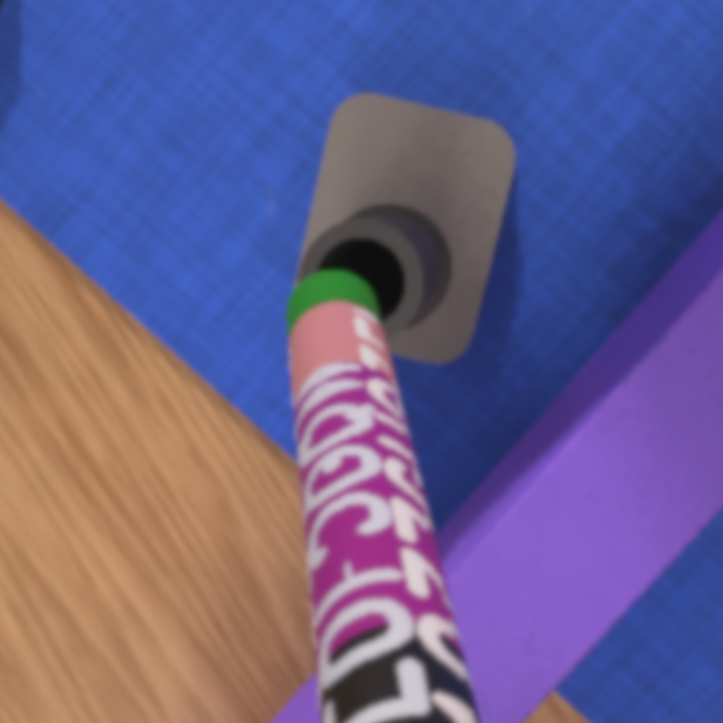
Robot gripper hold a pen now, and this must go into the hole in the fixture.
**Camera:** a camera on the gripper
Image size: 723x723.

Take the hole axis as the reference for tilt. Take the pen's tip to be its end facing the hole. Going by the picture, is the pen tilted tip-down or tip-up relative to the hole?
tip-up

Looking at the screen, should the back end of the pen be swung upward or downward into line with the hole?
upward

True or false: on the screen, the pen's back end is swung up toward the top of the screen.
False

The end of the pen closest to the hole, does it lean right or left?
It leans left.

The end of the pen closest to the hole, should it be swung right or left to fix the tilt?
It should be swung right.

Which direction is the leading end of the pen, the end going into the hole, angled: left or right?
left

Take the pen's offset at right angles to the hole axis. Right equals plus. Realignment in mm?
-1.2 mm

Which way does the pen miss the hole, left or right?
right
